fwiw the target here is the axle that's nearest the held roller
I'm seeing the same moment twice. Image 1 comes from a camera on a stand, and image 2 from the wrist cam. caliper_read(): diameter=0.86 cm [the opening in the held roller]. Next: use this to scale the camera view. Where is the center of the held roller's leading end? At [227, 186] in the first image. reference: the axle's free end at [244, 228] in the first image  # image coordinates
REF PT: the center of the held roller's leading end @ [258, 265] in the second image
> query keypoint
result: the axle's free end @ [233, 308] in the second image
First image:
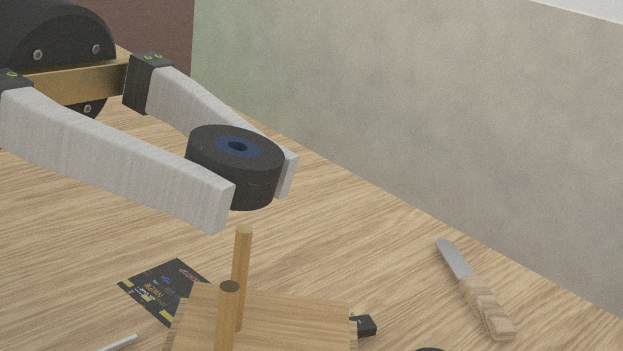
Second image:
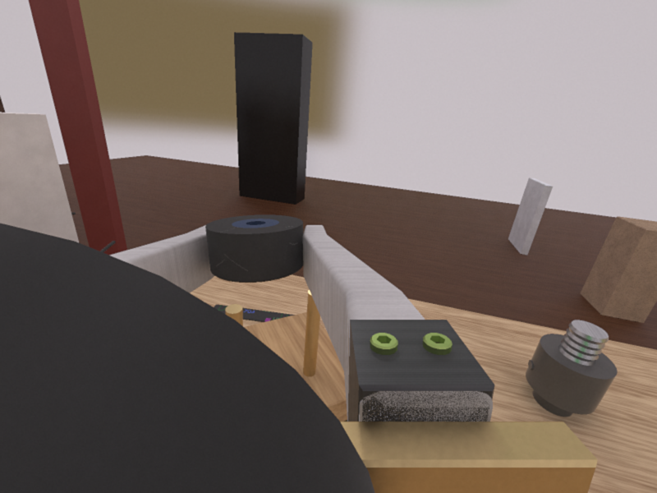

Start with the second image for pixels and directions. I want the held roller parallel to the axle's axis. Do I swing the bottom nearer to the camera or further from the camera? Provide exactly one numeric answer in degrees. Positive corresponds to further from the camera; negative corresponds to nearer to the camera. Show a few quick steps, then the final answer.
If it were straight, the held roller would be seen about 63° from end-on
It's seen about 71° from end-on
Its upper end leans 71 - 63 = 8° further from the camera, so its bottom points nearer to the camera
Answer: 8
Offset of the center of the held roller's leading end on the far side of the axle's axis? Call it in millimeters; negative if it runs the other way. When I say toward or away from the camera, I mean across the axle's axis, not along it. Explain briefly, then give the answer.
The second image: bottom at [258, 265], axle at [233, 308]
The first image: bottom at [227, 186], axle at [244, 228]
Let g be the gap along the axis, d the offset away from the second image's camera, and s the offset to the right in the second image
s ≈ 11.8 mm
In the second image it looks 17.9 mm out along the axis: 0.83 g + 0.56 d - 0.03 s = 17.9
In the first image it looks -9.4 mm across the axis (right is positive): 0.96 d - 0.3 s = -9.4
Solving: g = 26.1 mm, d = -6.1 mm
Answer: -6.1
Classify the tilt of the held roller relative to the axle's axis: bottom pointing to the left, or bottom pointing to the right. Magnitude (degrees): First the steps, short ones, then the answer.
Bottom at [258, 265]
10 mm back along its center line: [257, 244]
If it were straight, that would be at [258, 245]
The difference has a component of 1.1 px to the left
At about 2.32 px/mm, that's 1.1 / 2.32 = 0.5 mm
Its upper end leans asin(0.5 / 10) = 3° that way, so its bottom points to the right
Answer: 3 degrees right
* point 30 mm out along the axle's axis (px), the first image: [250, 171]
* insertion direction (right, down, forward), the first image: [-0.14, 0.89, 0.44]
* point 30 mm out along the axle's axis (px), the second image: [231, 253]
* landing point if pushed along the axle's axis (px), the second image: [259, 314]
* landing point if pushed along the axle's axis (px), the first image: [222, 237]
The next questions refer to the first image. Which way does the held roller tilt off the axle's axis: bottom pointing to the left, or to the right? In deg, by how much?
8 degrees left
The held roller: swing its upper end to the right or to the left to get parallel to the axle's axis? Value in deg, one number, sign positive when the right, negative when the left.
-8
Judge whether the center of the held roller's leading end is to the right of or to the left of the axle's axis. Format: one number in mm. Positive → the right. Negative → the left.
-9.6
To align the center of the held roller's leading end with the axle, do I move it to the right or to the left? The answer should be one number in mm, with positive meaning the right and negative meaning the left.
9.6
